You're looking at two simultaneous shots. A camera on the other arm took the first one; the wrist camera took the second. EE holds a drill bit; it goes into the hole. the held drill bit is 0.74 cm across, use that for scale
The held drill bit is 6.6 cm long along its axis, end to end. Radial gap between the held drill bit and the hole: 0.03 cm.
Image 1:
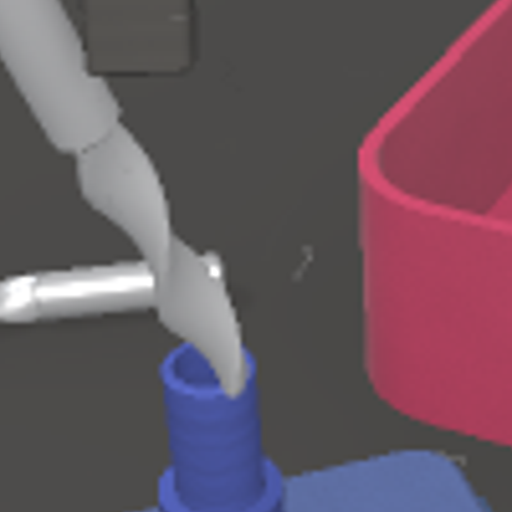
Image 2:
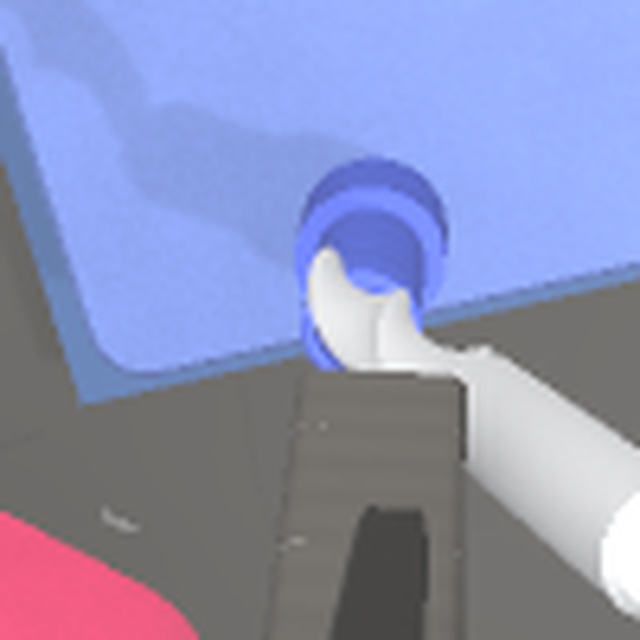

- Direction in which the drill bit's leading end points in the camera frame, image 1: [0.29, 0.74, 0.60]
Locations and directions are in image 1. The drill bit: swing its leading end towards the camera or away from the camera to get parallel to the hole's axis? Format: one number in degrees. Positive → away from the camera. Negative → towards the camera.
-8
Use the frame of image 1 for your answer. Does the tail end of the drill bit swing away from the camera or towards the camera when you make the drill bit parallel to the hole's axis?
Away
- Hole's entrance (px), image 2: x=361, y=330
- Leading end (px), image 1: x=233, y=372
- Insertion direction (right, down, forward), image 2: [-0.03, -0.28, 0.96]
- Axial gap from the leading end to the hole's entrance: 2.1 mm
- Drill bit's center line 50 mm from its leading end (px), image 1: x=28, y=26
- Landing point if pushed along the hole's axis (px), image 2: x=328, y=280
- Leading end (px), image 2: x=326, y=289
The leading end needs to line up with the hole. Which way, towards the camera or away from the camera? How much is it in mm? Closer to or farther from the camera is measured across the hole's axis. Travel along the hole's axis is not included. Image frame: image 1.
Away, 4.6 mm
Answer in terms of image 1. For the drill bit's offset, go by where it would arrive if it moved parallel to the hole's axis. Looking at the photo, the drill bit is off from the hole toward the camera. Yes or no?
Yes
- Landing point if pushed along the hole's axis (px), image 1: x=234, y=387
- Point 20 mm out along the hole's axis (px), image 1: x=194, y=211
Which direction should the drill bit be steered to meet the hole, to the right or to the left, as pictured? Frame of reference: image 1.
It should be steered to the left.
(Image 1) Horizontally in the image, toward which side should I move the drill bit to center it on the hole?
The left.
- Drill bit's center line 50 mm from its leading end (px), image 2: x=552, y=465
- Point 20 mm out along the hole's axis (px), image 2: x=349, y=431
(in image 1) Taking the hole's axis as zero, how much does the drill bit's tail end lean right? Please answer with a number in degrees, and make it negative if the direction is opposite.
-20
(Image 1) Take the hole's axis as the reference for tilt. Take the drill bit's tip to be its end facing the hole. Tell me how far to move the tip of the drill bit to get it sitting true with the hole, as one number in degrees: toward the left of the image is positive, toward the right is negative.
20°
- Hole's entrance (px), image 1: x=208, y=364
